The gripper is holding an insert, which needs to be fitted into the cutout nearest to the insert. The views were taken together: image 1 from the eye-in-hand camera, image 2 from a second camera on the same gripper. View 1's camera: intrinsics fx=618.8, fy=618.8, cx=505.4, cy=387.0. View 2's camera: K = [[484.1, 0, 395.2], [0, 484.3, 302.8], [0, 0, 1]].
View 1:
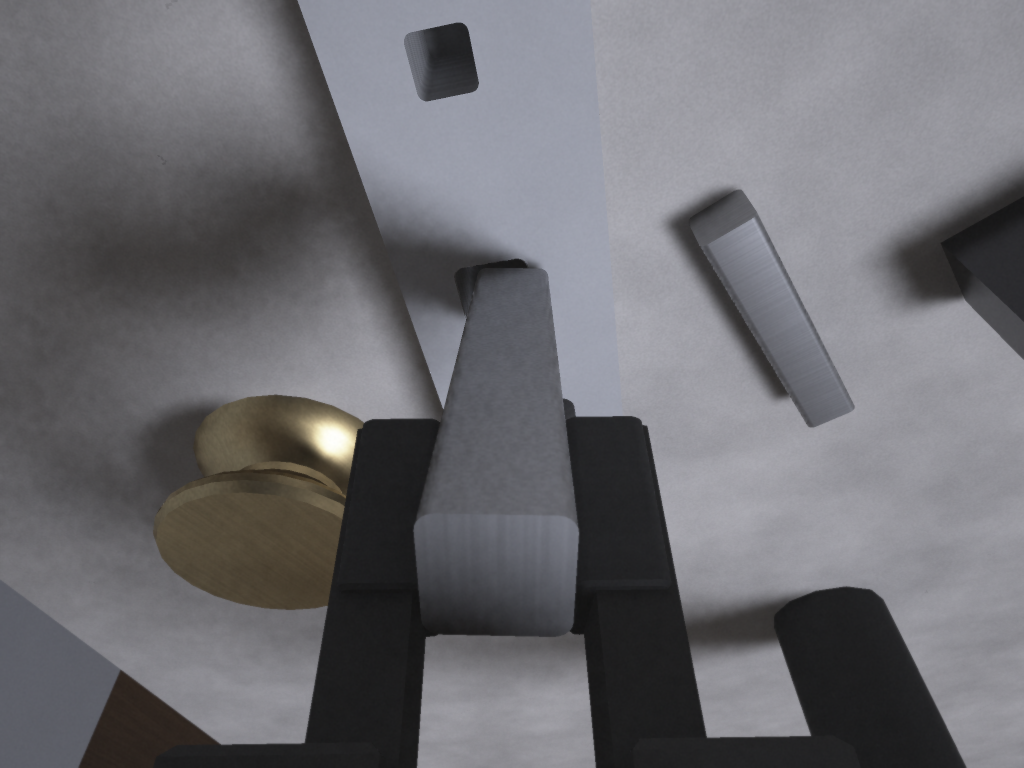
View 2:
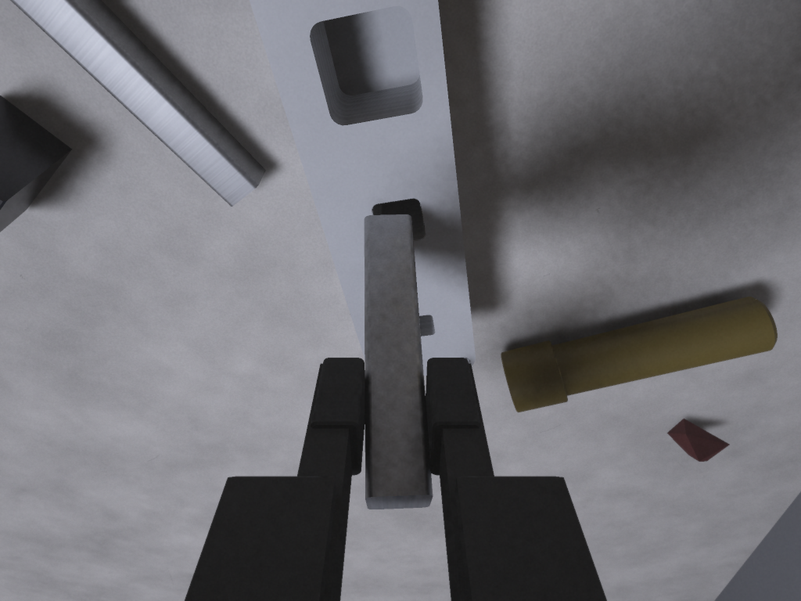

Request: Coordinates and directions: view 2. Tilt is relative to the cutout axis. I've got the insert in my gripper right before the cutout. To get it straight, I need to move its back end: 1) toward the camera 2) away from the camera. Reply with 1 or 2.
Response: 1

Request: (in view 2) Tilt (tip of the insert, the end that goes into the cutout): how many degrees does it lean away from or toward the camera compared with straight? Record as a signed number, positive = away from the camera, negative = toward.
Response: -16.6°

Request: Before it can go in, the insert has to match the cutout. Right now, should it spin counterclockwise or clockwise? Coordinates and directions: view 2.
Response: counterclockwise

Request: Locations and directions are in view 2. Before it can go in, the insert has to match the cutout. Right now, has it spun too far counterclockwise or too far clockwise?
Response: clockwise

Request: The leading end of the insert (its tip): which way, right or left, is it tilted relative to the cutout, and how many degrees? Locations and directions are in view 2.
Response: Left, 3.0°

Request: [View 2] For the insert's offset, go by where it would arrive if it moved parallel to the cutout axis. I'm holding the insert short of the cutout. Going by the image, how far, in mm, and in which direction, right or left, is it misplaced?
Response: 3.4 mm, left

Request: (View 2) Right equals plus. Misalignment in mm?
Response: -3.4 mm

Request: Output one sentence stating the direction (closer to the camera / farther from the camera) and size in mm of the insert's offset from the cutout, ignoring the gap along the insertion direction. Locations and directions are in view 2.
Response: The insert is 0.7 mm farther from the camera.
